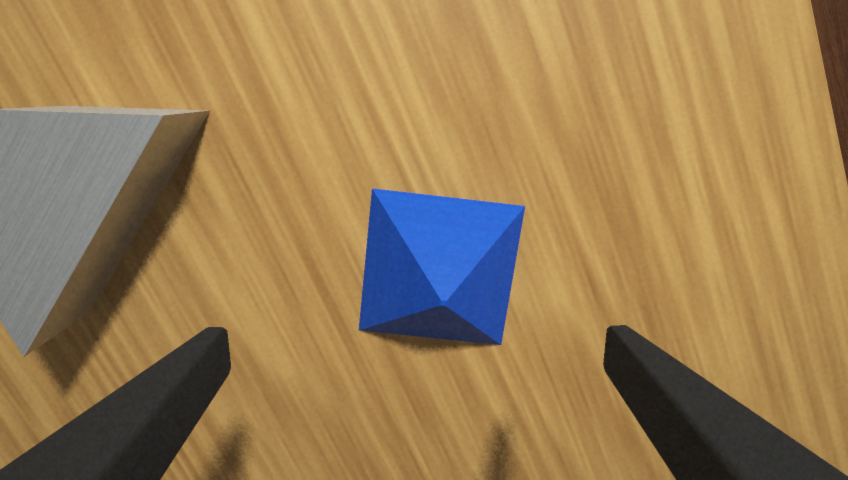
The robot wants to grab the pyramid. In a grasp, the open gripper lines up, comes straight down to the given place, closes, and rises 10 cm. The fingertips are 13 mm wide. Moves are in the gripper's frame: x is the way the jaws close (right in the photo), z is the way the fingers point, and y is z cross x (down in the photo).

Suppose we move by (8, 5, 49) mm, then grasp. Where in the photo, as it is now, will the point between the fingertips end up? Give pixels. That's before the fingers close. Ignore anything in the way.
(440, 293)

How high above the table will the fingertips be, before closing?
23 mm

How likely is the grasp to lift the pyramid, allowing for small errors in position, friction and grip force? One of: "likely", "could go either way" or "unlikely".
unlikely
